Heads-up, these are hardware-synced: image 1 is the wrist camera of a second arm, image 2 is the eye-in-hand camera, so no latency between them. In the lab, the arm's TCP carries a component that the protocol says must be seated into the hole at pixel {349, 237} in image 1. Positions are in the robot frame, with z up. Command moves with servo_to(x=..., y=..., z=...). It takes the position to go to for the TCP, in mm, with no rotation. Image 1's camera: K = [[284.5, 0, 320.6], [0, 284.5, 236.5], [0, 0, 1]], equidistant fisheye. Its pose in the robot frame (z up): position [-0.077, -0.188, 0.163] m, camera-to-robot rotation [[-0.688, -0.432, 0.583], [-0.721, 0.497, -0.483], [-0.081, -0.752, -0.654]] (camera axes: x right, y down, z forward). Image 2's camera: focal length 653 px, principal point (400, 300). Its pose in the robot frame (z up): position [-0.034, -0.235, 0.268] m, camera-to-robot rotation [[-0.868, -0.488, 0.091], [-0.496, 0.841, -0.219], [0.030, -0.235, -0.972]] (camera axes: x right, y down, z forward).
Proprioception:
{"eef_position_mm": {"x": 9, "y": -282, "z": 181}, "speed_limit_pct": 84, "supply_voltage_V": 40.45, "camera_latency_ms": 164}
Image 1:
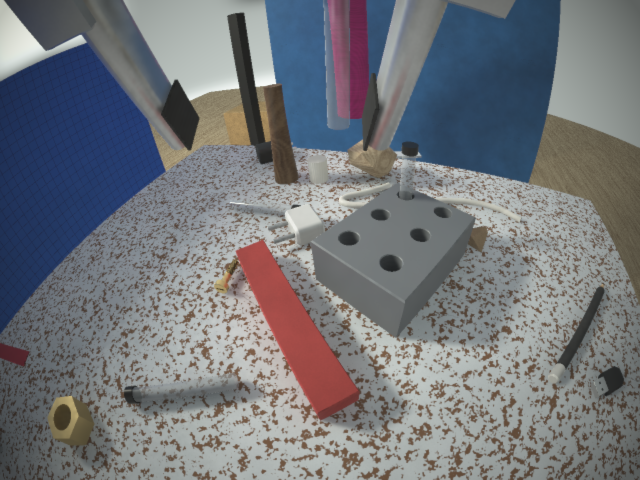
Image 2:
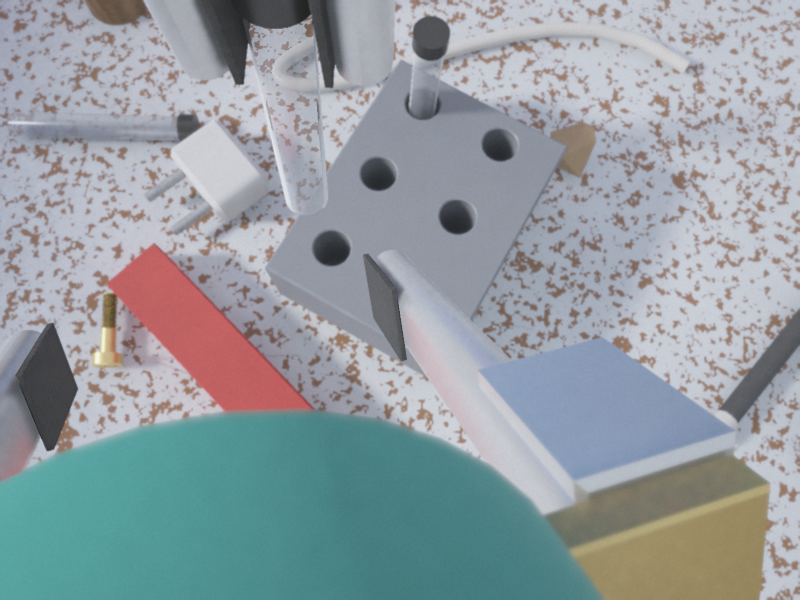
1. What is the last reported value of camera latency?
164 ms
